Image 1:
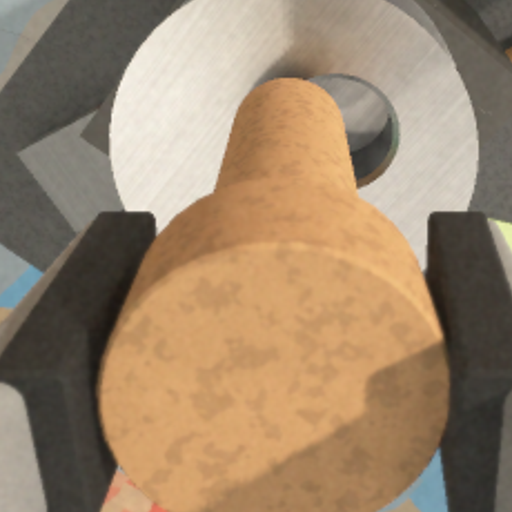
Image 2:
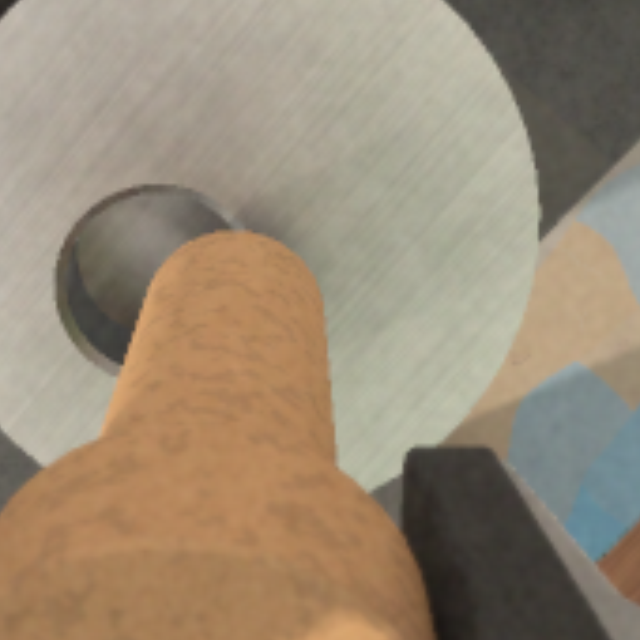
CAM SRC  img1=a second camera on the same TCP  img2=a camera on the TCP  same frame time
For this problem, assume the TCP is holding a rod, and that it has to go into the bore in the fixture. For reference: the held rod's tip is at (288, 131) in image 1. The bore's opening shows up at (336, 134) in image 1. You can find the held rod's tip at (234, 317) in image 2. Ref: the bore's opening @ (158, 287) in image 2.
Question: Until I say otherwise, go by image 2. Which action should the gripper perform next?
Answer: Swing the rod's tail end 4° to the right and 3° toward the top of the picture, pivoting on its tip. Shift the rod 10.4 mm to the left and 2.8 mm toward the top of the picture. Then slide it straight in.
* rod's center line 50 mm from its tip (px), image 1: (285, 225)
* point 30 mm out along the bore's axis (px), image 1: (332, 190)
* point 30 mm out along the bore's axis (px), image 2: (152, 350)
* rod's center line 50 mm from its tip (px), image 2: (214, 483)
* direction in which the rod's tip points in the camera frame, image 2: [0.07, -0.31, 0.95]
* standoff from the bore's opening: 5.5 mm
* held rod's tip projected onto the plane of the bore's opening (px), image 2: (232, 307)
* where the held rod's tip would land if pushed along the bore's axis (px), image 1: (290, 123)
